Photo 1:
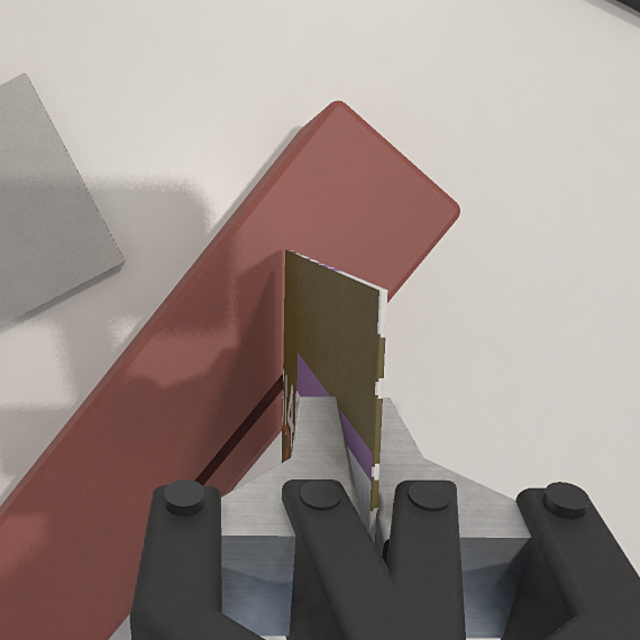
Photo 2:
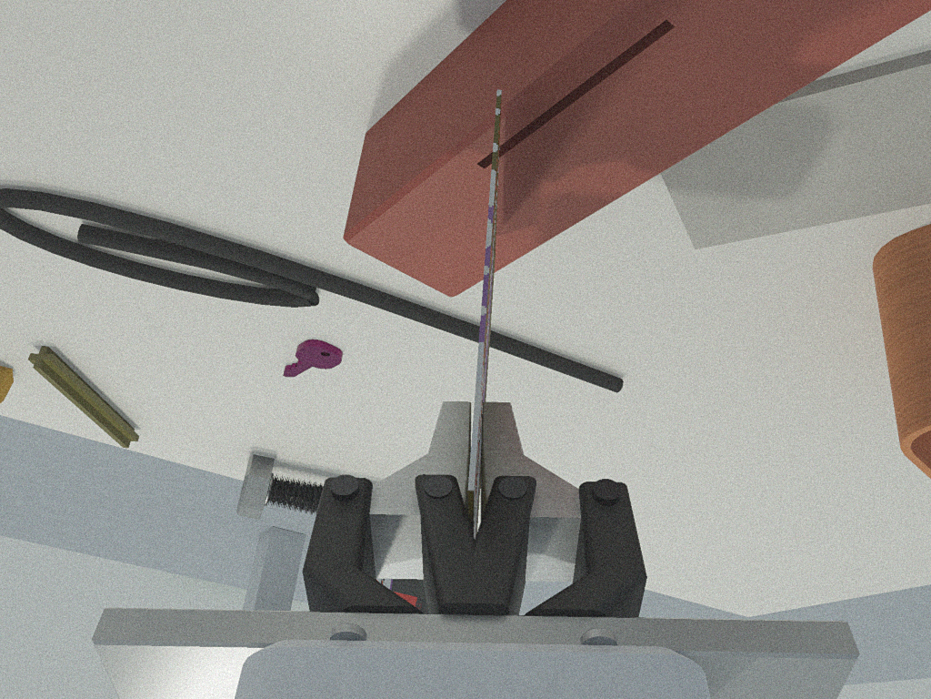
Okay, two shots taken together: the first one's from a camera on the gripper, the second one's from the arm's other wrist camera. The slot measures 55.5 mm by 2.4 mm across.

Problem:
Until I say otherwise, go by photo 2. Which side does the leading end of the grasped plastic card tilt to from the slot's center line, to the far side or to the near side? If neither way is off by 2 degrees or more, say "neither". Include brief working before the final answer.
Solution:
If it were straight, the grasped plastic card would be seen about 50° from end-on
It's seen about 47° from end-on
Its rear end leans 50 - 47 = 3° to the near side, so its leading end points to the far side
Answer: Far side
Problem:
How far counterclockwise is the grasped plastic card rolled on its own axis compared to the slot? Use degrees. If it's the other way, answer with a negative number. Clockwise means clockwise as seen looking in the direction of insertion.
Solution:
39
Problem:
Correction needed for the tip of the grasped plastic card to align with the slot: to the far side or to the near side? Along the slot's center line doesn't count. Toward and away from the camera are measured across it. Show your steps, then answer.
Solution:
Photo 2: leading end at (496, 183), slot at (565, 102)
Photo 1: leading end at (284, 370), slot at (223, 453)
Let g be the gap along the axis, d the offset away from photo 2's camera, and s the offset to the right in photo 2
s ≈ -13.3 mm
In photo 2 it looks 18.0 mm out along the axis: 0.7 g + 0.71 d + 0.04 s = 18.0
In photo 1 it looks -14.0 mm out along the axis: 0.28 g - 0.93 d - 0.26 s = -14.0
Solving: g = 5.7 mm, d = 20.5 mm
Answer: Near side
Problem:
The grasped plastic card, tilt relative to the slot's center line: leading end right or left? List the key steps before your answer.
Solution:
Leading end at (496, 183)
50 mm back along its center line: (483, 373)
If it were straight, that would be at (474, 377)
The difference has a component of 8.8 px right
At about 5.07 px/mm, that's 8.8 / 5.07 = 1.7 mm
Its rear end leans asin(1.7 / 50) = 2° that way, so its leading end points left
Answer: Left
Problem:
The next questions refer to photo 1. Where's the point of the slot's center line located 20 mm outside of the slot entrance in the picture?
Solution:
(230, 478)
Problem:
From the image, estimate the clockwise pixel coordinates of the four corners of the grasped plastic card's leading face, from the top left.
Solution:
(284, 255), (289, 255), (284, 478), (281, 478)
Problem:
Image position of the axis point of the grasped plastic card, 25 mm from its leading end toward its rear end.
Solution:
(300, 397)
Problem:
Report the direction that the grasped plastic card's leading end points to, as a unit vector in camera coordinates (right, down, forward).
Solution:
[-0.03, -0.21, 0.98]
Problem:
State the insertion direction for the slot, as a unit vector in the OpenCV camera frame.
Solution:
[-0.07, -0.17, 0.98]
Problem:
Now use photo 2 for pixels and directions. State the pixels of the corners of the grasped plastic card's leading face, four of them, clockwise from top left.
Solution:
(497, 94), (501, 94), (495, 253), (491, 253)
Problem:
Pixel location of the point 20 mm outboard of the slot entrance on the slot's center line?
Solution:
(560, 176)
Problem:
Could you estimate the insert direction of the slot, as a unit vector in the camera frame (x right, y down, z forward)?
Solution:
[0.10, -0.87, 0.49]
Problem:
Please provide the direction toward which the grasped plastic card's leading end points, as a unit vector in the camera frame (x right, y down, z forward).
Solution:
[0.07, -0.85, 0.53]
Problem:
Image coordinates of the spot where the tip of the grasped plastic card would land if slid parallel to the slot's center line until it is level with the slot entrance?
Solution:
(498, 164)
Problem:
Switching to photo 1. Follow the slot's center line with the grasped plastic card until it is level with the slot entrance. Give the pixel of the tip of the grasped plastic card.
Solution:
(281, 367)
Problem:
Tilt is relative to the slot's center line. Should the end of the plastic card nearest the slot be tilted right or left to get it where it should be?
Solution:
left
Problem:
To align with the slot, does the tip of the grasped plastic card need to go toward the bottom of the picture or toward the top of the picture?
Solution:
Down
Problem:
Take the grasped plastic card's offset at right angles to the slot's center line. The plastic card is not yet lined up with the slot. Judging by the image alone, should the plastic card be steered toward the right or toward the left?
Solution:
Toward the left
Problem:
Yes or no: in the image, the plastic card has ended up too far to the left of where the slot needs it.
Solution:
No
